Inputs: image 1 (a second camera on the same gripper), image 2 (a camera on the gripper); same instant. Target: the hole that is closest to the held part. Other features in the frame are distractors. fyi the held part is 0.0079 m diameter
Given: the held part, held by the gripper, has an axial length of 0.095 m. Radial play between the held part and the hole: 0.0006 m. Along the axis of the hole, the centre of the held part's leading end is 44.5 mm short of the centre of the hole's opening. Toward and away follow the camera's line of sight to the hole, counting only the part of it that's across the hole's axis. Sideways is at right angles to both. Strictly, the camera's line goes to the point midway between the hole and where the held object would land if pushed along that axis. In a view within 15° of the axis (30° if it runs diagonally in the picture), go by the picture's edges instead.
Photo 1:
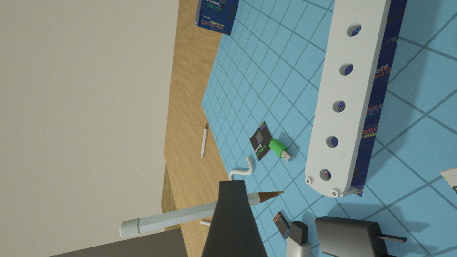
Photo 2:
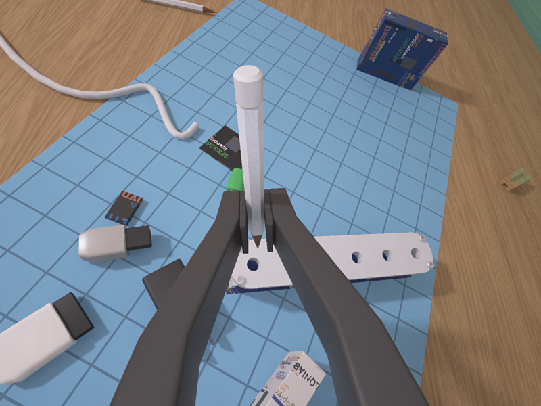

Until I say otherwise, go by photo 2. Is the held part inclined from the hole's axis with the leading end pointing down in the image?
yes

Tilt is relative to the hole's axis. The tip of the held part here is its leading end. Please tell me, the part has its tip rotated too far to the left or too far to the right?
Too far to the right.

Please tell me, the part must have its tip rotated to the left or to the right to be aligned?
To the left.

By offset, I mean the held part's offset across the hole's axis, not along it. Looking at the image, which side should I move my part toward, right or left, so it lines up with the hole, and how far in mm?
Right, 6 mm

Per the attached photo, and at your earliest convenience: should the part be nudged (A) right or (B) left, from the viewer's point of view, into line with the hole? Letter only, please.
A
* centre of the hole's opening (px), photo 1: (325, 175)
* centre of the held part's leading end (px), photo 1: (283, 191)
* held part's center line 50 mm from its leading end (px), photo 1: (207, 209)
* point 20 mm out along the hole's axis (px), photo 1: (309, 178)
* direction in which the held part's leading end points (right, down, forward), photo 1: [0.96, -0.13, 0.24]
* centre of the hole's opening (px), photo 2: (253, 264)
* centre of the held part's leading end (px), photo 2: (257, 248)
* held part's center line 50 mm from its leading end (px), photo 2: (254, 184)
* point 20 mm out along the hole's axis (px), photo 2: (259, 258)
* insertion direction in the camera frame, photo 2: [-0.23, 0.37, 0.90]
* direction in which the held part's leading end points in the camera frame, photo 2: [0.00, 0.61, 0.79]
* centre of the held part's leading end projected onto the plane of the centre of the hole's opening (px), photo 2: (244, 263)
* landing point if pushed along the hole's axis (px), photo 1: (322, 181)

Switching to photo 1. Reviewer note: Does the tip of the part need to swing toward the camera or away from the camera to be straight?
The tip needs to swing 20° away from the camera.

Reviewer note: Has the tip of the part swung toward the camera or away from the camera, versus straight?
The tip has swung 20° toward the camera.
